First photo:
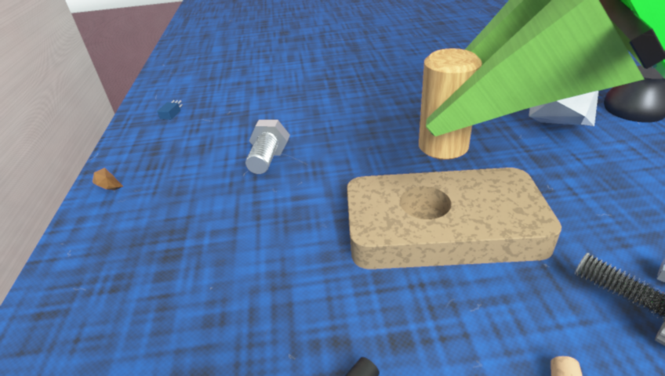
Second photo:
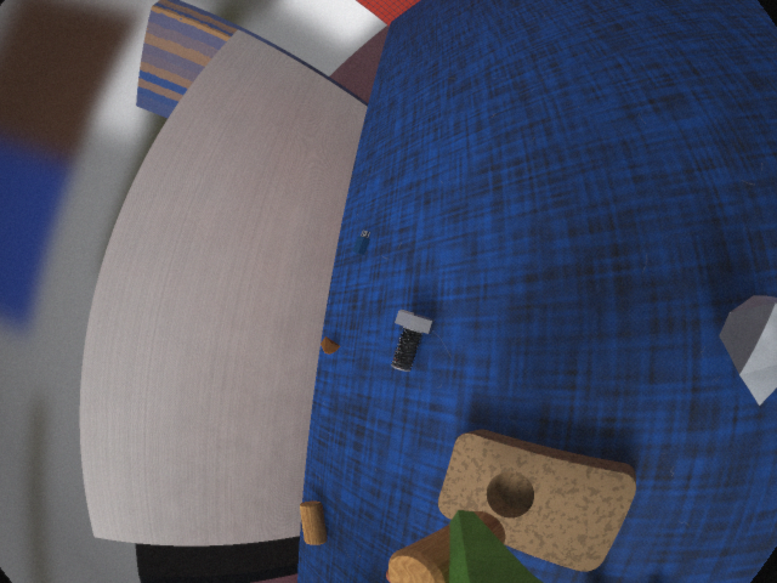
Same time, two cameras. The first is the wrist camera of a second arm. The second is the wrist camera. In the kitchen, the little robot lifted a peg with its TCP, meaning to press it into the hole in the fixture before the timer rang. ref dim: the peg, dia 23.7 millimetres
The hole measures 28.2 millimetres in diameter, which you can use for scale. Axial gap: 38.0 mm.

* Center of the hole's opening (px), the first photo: (425, 202)
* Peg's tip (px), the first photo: (442, 148)
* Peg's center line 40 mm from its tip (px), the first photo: (451, 70)
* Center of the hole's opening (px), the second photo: (509, 495)
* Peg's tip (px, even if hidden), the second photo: (482, 533)
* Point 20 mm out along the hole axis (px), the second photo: (493, 507)
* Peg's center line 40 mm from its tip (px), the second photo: (422, 573)
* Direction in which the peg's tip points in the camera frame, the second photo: [0.72, 0.26, 0.64]
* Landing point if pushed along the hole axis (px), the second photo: (515, 505)
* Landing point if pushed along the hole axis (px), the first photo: (436, 206)
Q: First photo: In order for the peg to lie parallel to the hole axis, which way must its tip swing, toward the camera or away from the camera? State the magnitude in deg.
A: 0 deg
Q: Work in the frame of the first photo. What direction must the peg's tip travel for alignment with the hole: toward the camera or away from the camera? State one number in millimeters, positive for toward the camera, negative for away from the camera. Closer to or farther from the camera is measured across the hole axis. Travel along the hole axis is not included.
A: -2.8
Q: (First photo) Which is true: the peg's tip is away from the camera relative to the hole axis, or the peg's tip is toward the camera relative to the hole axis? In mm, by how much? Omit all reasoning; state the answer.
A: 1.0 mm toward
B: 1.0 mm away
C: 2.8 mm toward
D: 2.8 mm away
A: C
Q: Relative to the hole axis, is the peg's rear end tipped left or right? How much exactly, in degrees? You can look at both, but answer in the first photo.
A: 0 deg
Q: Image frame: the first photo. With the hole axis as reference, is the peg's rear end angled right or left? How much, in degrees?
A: 0 deg
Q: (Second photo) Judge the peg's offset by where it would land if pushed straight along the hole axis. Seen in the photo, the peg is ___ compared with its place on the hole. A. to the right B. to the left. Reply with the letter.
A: A
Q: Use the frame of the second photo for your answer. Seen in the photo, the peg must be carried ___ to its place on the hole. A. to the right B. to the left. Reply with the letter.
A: B
